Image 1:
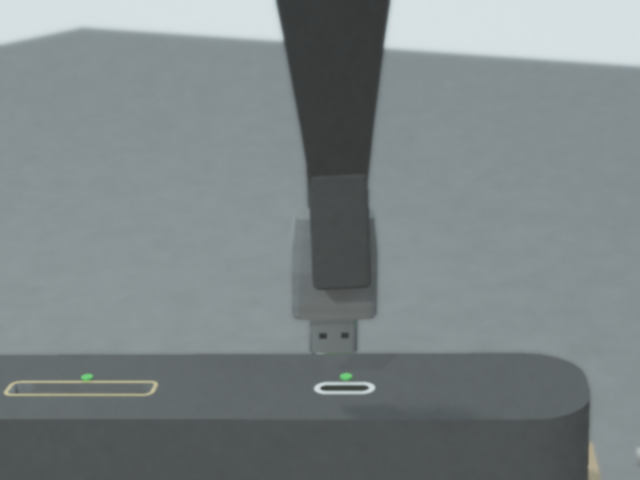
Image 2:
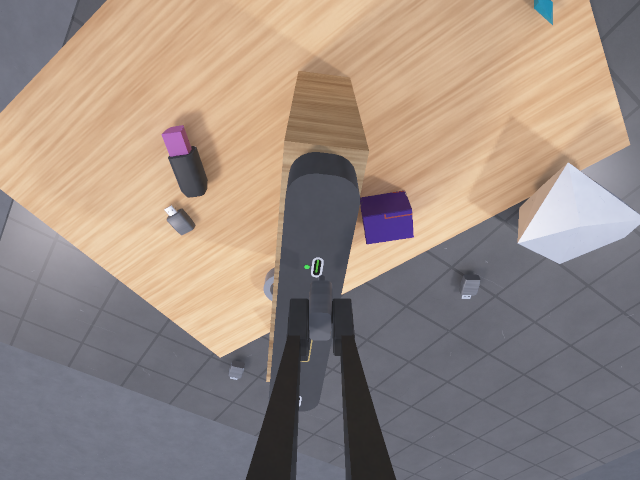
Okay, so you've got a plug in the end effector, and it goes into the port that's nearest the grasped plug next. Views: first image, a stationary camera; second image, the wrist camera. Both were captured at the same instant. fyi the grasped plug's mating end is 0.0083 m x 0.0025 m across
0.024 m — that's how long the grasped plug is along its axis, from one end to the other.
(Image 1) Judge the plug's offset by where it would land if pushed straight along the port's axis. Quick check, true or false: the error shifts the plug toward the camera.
True

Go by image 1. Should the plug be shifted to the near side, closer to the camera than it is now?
No

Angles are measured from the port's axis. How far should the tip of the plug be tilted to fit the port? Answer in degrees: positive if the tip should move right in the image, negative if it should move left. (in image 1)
+2°

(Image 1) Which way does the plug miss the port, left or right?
left

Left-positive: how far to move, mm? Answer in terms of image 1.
-1.6 mm

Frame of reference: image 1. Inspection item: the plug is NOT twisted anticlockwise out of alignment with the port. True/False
False

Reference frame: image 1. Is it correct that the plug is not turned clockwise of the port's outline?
Yes

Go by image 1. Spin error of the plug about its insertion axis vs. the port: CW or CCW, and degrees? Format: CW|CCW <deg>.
CCW 7
